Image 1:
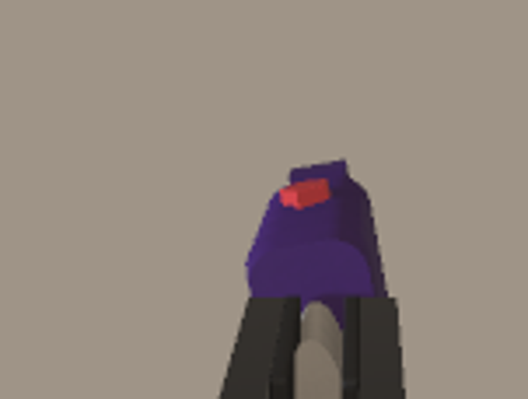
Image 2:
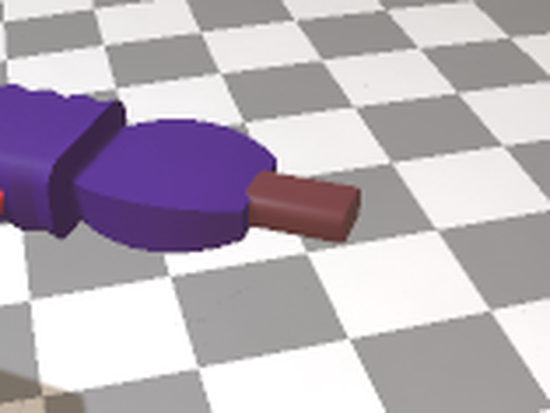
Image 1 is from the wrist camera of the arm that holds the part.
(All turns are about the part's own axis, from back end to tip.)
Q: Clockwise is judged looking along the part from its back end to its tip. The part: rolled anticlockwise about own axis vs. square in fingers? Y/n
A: yes
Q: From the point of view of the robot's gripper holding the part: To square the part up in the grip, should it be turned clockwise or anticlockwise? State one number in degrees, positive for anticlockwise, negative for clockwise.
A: -11
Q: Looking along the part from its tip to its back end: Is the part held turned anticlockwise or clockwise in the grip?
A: clockwise
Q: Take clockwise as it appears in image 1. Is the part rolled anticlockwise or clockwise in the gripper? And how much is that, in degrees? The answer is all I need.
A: 11° anticlockwise
